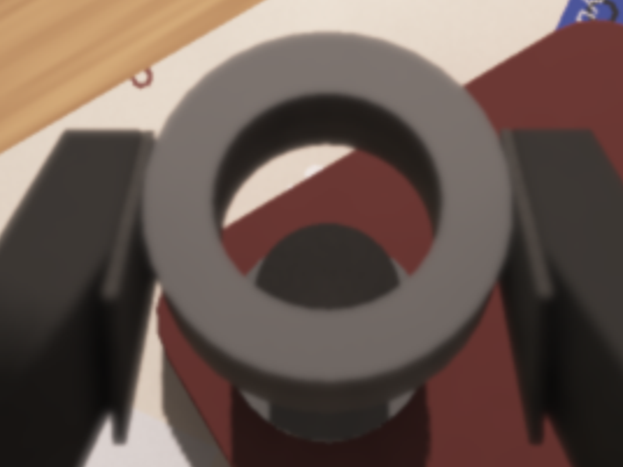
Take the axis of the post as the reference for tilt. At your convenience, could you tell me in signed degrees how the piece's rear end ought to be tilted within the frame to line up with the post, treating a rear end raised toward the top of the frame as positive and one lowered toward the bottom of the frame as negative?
-9°
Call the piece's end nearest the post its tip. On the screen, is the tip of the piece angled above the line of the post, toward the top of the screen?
No
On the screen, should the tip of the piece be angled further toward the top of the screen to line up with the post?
Yes
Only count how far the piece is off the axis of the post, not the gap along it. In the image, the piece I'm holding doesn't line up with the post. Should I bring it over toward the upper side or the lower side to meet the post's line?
upper
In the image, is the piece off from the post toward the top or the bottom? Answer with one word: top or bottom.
bottom
